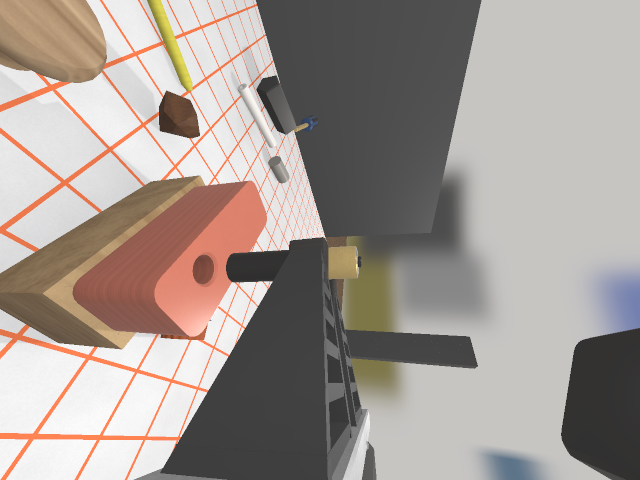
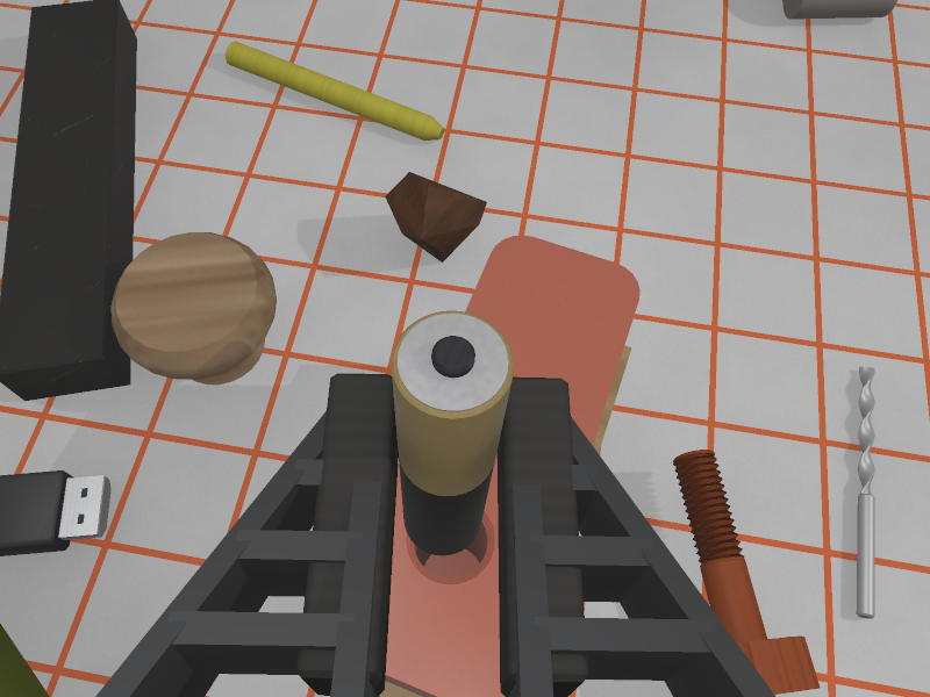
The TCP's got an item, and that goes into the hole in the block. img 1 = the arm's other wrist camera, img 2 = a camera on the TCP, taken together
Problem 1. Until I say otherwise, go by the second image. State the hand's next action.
Tilt the item's back end 2° left and 3° down in the image, pivoting on its tip. Move the item 0.9 mm right. Then push it straight in.
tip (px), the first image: [233, 267]
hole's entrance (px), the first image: [206, 269]
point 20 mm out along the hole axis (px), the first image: [254, 268]
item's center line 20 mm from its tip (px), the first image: [286, 265]
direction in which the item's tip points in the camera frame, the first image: [-0.98, 0.06, 0.18]
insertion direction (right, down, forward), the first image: [-0.97, 0.04, 0.24]
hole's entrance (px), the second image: [450, 539]
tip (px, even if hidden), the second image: [442, 517]
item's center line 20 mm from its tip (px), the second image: [446, 463]
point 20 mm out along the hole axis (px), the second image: [449, 502]
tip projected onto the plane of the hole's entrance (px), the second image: [444, 538]
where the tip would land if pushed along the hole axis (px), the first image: [204, 268]

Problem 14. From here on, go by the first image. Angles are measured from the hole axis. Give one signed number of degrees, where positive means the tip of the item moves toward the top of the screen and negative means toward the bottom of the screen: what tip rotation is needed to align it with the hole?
2
